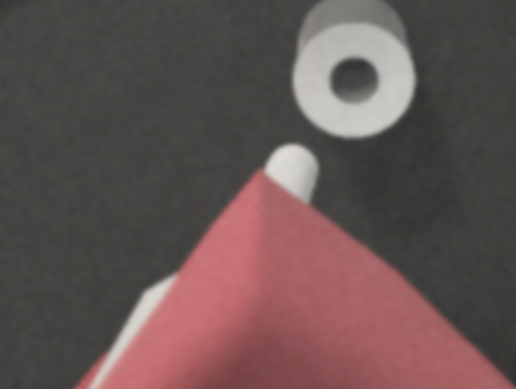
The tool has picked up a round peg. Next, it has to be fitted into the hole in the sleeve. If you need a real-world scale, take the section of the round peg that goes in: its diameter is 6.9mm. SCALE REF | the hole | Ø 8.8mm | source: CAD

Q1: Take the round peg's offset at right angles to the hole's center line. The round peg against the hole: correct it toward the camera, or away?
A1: toward the camera
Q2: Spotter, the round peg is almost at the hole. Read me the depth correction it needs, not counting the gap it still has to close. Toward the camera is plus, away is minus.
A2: +2.6 mm
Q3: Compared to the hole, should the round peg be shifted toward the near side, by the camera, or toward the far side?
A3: Toward the near side, 2.6 mm.
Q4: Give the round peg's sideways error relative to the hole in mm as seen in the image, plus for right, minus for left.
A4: -8.9 mm
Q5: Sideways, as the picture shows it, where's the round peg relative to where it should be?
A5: Too far left
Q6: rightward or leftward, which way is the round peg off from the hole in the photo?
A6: leftward
